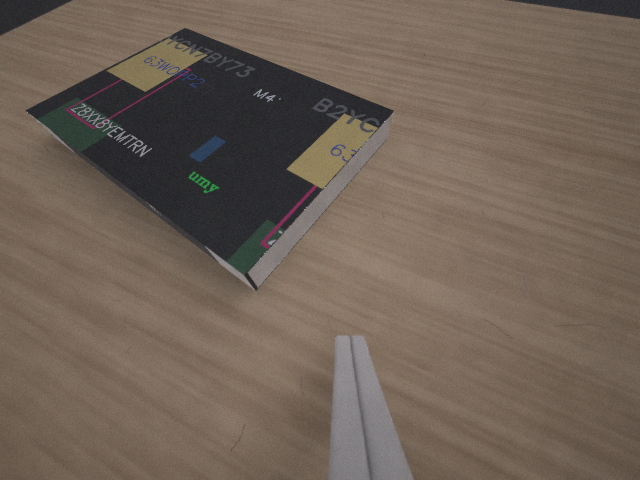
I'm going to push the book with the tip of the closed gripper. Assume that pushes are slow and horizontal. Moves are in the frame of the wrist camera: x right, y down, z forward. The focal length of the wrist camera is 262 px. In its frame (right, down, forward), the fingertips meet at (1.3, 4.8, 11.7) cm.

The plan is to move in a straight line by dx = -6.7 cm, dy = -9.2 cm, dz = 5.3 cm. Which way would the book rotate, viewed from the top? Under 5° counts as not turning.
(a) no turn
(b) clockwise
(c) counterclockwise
a

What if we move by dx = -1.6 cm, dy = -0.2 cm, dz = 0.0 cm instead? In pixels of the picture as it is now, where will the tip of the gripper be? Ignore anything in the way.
(314, 342)

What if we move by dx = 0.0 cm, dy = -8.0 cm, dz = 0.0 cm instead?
(349, 169)

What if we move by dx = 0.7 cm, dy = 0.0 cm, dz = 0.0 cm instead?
(366, 348)
